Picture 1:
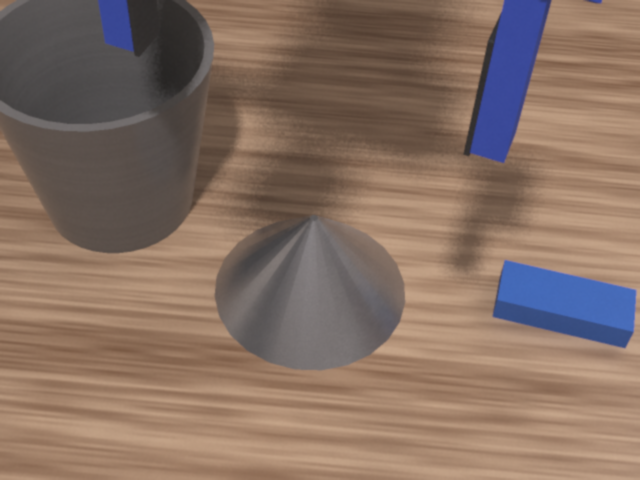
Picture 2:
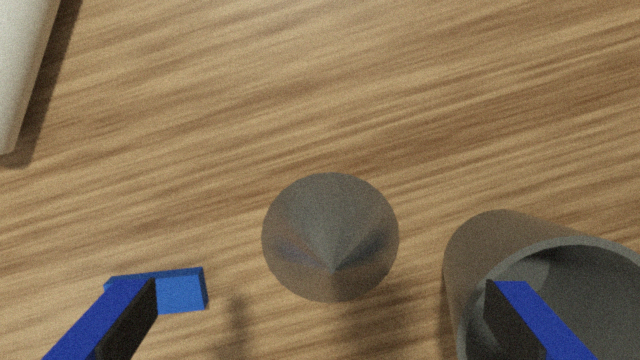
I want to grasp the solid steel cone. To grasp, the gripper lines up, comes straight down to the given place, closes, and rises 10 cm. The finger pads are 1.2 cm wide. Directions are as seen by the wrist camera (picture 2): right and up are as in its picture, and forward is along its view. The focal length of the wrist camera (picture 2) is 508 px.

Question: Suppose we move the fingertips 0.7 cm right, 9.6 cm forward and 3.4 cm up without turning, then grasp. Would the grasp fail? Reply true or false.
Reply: true

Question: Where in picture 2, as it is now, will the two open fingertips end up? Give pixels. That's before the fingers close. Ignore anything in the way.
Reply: (235, 180) and (432, 180)

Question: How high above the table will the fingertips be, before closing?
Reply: 2.4 cm

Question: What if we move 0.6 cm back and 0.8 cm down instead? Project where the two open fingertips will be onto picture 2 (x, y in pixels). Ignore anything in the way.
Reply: (148, 330) and (490, 332)

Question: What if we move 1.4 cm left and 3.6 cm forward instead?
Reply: (151, 273) and (413, 274)

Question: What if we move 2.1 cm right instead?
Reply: (229, 296) and (556, 298)
